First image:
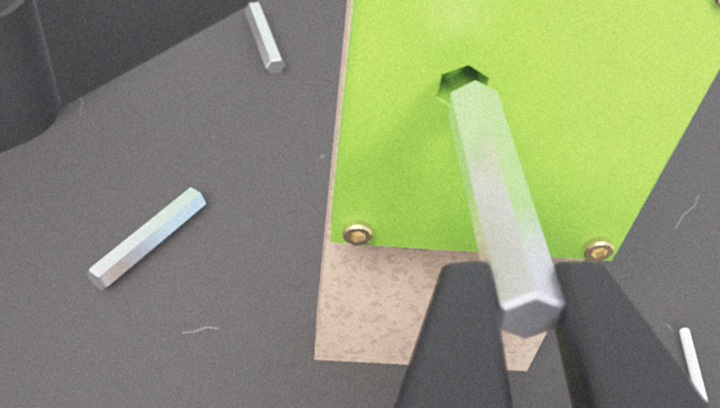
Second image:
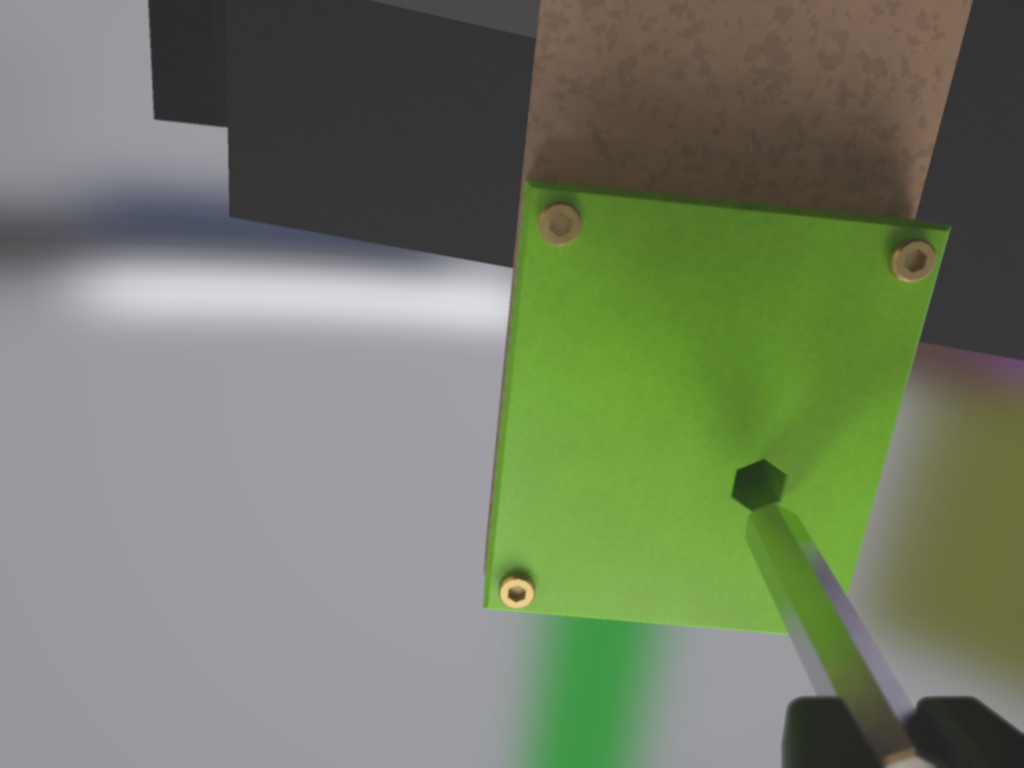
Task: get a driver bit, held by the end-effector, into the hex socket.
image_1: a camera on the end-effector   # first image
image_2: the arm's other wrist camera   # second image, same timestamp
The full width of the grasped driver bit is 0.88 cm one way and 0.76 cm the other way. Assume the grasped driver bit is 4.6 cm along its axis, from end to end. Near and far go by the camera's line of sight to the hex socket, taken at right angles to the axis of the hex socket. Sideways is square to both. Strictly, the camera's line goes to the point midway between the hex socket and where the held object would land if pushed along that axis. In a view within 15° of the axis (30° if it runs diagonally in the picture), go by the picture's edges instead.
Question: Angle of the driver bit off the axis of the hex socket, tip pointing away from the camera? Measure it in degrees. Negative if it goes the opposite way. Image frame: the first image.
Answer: 4

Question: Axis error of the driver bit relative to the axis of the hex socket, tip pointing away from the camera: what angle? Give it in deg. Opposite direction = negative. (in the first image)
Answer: 4

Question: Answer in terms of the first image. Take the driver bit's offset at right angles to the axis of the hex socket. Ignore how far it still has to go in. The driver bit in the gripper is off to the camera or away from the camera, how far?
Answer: To the camera, 3 mm.

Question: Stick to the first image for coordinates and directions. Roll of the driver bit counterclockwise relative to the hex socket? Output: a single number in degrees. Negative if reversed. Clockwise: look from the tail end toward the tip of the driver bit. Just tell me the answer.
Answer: 6

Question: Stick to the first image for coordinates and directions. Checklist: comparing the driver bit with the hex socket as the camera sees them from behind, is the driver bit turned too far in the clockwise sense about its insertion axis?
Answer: No
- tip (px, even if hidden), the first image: (472, 101)
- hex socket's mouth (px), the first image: (462, 88)
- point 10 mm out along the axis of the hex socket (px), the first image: (468, 125)
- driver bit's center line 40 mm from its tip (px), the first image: (521, 283)
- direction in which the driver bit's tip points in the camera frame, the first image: [-0.04, -0.67, 0.74]
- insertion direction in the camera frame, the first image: [0.00, -0.72, 0.69]
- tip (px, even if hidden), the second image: (770, 525)
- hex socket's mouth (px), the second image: (759, 485)
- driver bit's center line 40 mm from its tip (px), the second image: (882, 737)
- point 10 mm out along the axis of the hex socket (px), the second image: (780, 514)
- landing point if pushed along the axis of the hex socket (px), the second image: (754, 502)
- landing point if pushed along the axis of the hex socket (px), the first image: (467, 73)

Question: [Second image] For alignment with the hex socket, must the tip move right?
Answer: yes

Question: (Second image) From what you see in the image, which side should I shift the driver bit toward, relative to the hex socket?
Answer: The right
